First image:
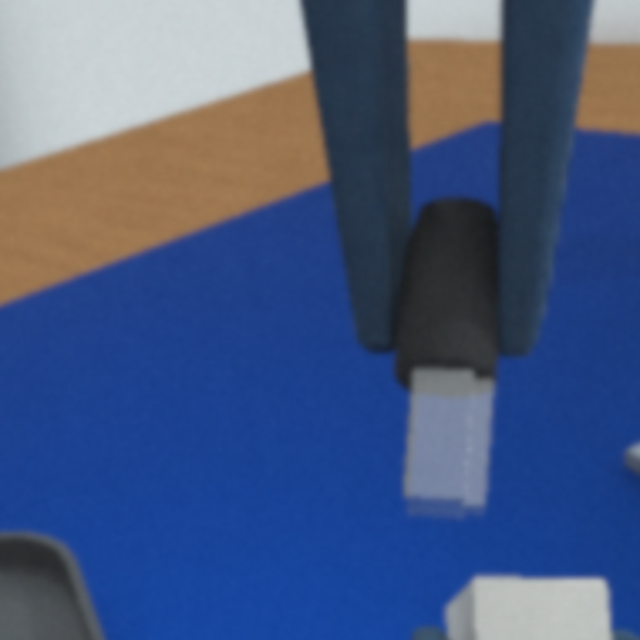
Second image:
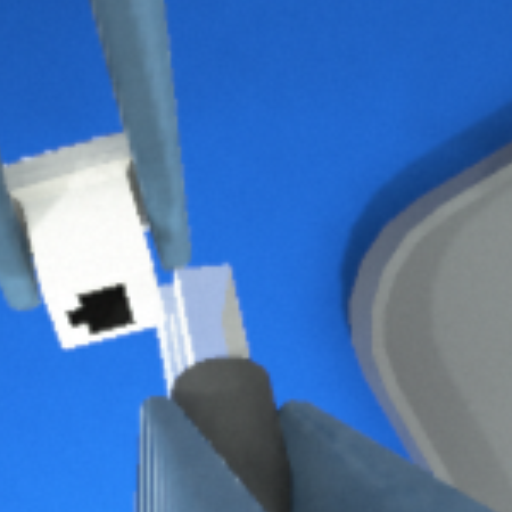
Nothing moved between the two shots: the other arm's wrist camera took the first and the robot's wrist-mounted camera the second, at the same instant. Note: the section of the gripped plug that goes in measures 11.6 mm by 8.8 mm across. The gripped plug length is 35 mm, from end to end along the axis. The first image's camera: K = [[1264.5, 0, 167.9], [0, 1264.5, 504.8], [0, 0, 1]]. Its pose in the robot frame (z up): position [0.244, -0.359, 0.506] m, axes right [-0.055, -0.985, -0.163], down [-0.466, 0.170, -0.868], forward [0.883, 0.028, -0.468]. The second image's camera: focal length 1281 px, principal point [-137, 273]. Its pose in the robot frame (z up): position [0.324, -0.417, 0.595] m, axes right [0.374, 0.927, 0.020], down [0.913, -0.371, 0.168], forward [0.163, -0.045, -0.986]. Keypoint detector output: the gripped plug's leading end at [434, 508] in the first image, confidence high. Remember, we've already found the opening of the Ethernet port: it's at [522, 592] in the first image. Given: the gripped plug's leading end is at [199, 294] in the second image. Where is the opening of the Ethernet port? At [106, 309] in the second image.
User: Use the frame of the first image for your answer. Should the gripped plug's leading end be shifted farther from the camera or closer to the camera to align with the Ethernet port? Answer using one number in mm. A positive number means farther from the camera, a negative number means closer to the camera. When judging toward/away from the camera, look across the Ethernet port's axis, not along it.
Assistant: 12.6
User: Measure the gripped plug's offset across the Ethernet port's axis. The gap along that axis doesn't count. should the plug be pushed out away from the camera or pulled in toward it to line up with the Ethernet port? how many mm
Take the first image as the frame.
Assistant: pushed out away from the camera, 12.6 mm
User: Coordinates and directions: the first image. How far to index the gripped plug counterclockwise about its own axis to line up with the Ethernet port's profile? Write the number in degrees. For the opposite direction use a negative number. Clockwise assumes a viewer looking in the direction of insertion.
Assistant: 11.5
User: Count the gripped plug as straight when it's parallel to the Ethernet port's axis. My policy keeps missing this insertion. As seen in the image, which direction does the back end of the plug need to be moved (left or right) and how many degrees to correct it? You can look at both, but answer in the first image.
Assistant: Left, 6.6 degrees
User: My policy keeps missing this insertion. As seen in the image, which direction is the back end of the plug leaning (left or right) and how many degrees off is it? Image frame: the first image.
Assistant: Right, 6.6 degrees
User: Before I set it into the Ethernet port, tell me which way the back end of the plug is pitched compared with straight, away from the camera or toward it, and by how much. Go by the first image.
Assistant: Toward the camera by 5.6°
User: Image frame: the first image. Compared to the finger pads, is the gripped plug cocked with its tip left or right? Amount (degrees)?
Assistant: 1.2 degrees right
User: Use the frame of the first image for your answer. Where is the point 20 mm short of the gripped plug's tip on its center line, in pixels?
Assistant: [447, 339]
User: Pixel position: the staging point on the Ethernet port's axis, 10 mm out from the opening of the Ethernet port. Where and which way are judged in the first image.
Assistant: [517, 512]
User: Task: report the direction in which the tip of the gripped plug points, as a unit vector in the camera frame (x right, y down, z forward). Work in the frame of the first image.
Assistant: [-0.11, 0.98, -0.15]
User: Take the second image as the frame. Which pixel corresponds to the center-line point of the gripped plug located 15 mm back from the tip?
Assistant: [217, 390]
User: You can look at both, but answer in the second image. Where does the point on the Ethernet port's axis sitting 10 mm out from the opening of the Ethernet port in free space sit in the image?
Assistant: [122, 370]
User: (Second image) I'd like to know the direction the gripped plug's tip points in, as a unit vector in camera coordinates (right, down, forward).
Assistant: [0.02, -0.76, 0.64]
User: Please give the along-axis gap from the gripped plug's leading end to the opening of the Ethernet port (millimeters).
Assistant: 7.4
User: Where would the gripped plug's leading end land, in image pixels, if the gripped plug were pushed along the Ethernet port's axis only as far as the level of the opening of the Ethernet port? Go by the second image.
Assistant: [184, 248]
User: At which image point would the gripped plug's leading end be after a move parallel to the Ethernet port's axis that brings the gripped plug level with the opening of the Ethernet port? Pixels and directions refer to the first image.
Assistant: [437, 571]
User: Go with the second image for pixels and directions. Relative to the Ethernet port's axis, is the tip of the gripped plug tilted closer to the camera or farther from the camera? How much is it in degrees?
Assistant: 7.0 degrees farther
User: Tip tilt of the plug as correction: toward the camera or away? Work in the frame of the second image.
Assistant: As correction, the tip should be tilted 7.0° toward the camera.
